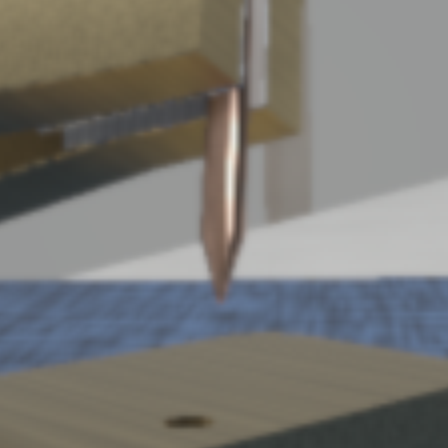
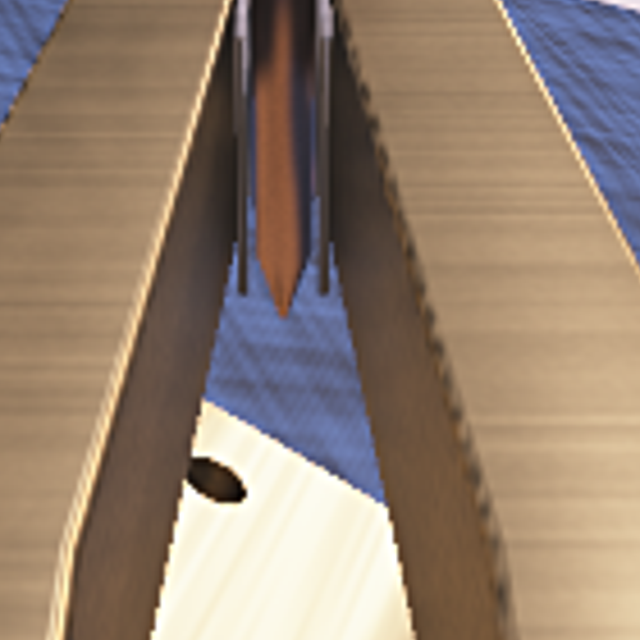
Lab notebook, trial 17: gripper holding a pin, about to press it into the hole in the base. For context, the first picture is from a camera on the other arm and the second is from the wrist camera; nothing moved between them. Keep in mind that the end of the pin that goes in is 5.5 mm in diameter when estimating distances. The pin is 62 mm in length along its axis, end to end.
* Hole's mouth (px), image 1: (188, 422)
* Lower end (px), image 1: (220, 301)
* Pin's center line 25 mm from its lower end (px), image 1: (227, 114)
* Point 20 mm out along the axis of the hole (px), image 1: (183, 262)
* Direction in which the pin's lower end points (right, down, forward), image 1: [-0.04, 0.92, -0.40]
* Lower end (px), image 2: (283, 314)
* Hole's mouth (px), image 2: (214, 480)
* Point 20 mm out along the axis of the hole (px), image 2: (306, 304)
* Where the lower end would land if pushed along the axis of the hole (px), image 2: (214, 447)
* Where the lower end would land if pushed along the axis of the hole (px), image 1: (223, 426)
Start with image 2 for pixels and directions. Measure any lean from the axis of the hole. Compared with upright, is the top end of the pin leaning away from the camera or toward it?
toward
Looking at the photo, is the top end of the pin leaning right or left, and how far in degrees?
Left, 21°
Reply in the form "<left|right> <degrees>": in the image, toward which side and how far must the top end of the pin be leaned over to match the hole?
right 21
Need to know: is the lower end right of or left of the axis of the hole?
Left
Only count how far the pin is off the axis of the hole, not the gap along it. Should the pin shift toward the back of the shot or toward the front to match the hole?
Toward the front
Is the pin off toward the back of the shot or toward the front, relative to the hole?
Toward the back
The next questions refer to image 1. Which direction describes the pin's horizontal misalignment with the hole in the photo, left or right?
Right
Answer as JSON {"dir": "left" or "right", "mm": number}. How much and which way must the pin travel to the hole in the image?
{"dir": "left", "mm": 4.3}
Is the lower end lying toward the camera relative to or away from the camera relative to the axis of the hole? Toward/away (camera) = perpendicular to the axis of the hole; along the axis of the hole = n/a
Toward
